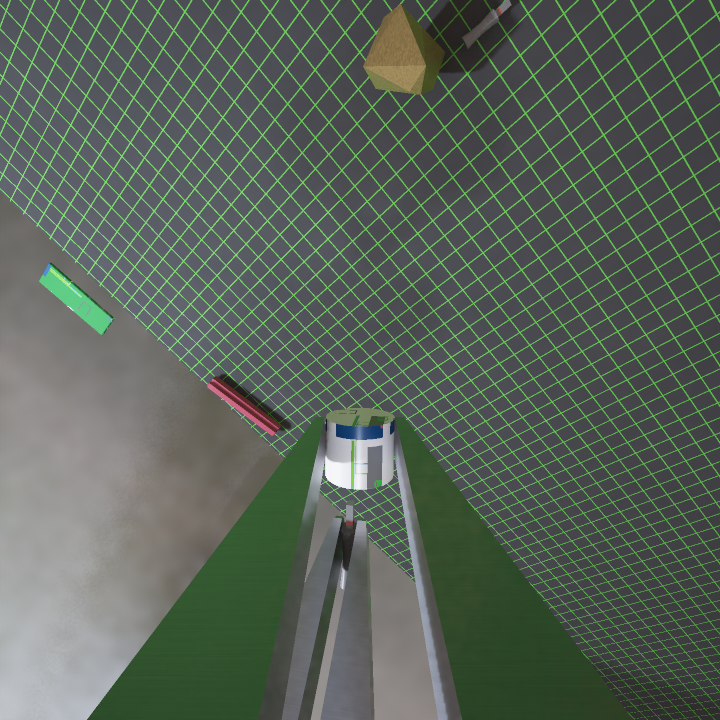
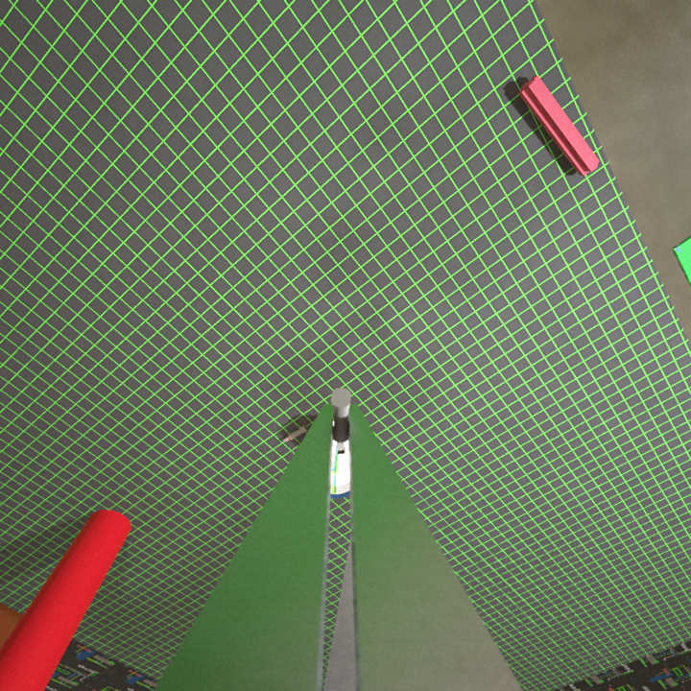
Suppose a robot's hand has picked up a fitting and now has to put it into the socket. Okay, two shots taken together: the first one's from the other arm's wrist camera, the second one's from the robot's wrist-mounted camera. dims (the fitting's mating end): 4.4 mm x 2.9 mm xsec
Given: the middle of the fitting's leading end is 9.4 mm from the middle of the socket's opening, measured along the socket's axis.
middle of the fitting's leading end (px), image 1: (350, 502)
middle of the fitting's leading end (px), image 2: (340, 446)
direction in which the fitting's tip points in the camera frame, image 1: [0.01, -0.99, -0.13]
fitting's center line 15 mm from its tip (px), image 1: (349, 539)

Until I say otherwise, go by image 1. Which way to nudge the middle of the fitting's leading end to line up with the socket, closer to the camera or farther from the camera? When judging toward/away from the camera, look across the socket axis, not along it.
farther

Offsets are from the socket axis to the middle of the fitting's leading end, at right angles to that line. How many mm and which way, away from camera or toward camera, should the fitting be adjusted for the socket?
3.9 mm away from the camera.
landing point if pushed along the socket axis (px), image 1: (350, 480)
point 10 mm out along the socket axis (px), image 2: (341, 437)
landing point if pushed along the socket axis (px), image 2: (340, 457)
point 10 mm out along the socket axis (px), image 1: (351, 499)
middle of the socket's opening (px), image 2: (341, 449)
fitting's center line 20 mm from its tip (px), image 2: (341, 419)
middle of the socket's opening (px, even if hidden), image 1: (352, 475)

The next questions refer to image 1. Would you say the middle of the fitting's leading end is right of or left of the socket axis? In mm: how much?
0.6 mm left

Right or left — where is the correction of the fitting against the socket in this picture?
Right

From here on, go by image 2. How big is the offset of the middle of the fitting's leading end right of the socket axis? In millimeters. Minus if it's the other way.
-0.2
